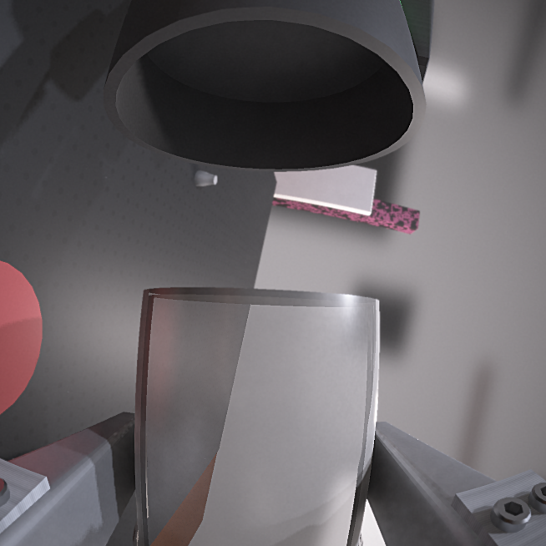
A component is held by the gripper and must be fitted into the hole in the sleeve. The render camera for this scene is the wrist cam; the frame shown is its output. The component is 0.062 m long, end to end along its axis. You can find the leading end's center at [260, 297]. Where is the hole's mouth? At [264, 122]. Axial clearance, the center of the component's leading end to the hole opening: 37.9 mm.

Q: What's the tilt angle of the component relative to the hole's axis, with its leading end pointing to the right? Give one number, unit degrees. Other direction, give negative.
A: 0

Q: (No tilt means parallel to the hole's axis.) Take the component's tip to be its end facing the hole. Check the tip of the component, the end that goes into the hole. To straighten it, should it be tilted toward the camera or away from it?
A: Toward the camera

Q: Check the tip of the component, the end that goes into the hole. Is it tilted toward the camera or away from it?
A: Away from it

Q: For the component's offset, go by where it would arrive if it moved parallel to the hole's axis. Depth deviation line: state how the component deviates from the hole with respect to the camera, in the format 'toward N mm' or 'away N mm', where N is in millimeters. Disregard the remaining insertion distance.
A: away 5.1 mm

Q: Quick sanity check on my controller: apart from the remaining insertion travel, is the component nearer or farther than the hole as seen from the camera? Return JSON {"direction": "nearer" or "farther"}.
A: {"direction": "farther"}
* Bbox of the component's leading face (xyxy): [143, 287, 378, 303]
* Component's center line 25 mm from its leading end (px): [255, 409]
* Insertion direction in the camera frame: [0.04, -1.00, -0.09]
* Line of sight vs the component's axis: 87 degrees
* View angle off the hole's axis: 62 degrees
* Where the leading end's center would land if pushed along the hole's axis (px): [266, 132]
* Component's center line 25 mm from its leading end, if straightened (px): [256, 404]
